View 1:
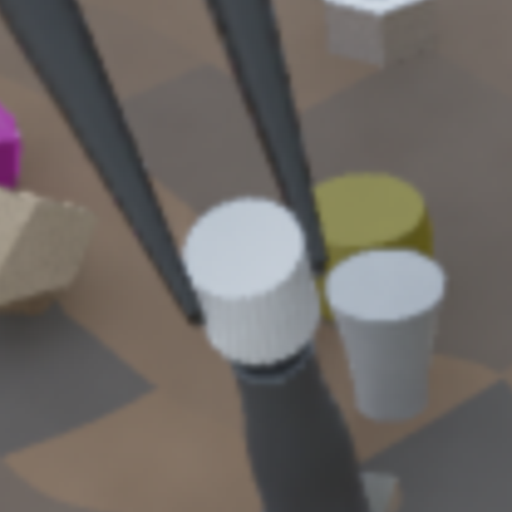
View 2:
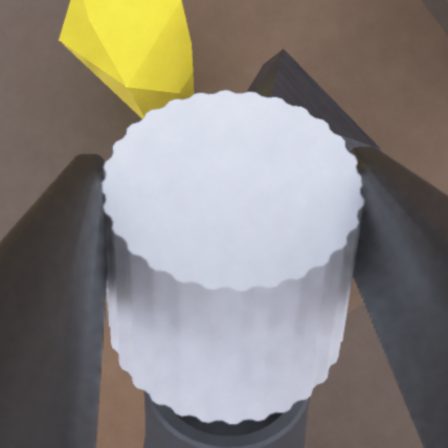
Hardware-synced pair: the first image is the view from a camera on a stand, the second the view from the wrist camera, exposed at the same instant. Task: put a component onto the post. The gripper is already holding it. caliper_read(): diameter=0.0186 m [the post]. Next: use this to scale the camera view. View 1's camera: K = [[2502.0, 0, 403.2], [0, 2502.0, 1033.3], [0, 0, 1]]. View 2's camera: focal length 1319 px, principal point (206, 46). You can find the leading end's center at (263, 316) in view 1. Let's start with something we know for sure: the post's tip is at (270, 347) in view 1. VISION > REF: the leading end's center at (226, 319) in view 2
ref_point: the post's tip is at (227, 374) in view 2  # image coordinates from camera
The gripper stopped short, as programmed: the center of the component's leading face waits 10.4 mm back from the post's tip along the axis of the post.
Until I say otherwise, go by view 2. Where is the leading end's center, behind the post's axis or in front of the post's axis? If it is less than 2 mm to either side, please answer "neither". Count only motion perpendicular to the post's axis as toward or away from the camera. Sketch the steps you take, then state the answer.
View 2: leading end at (226, 319), post at (227, 374)
View 1: leading end at (263, 316), post at (270, 347)
Let g be the gap along the axis, d the offset away from view 2's camera, and s the offset to the right in view 2
s ≈ -0.4 mm
In view 2 it looks 5.6 mm out along the axis: 0.54 g + 0.84 d = 5.6
In view 1 it looks 6.5 mm out along the axis: 0.62 g - 0.78 d - 0.02 s = 6.5
Solving: g = 10.4 mm, d = 0.0 mm
So: neither

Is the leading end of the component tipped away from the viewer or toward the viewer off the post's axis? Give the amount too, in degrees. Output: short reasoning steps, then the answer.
Leading end at (226, 319)
20 mm back along its center line: (232, 195)
If it were straight, that would be at (231, 195)
The difference has a component of 0.0 px toward the viewer
At about 8.07 px/mm, that's 0.0 / 8.07 = 0.0 mm
Its back end leans asin(0.0 / 20) = 0° that way
So: 0°
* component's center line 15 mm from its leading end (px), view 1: (249, 269)
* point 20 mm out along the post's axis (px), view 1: (252, 287)
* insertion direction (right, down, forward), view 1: [0.13, 0.37, 0.92]
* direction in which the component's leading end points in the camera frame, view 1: [0.14, 0.37, 0.92]
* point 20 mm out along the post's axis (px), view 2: (232, 262)
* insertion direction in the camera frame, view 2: [-0.01, 0.73, 0.68]
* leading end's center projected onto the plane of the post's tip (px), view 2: (223, 374)
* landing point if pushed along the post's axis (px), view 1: (271, 346)
